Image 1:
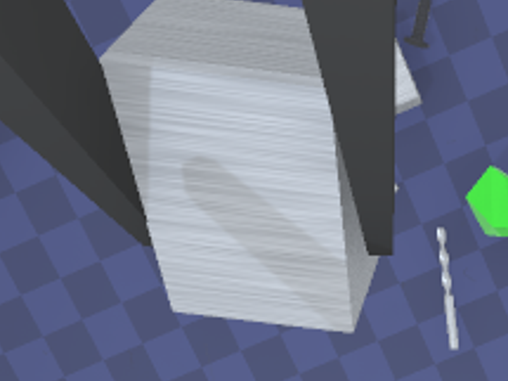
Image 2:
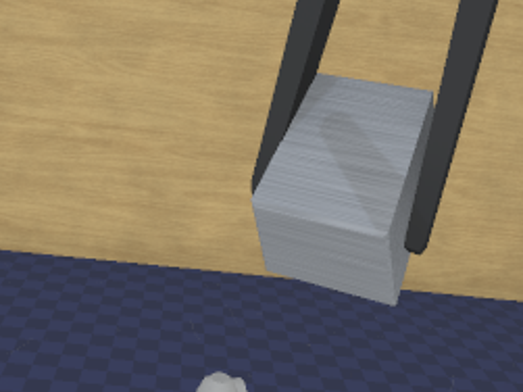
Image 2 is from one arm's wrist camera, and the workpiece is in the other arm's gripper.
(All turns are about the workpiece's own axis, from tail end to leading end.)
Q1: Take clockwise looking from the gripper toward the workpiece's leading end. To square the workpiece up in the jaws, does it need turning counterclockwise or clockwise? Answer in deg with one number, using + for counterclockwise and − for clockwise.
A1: 7.9

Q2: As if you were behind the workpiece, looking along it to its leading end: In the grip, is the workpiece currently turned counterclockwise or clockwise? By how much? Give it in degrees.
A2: 7.9° clockwise
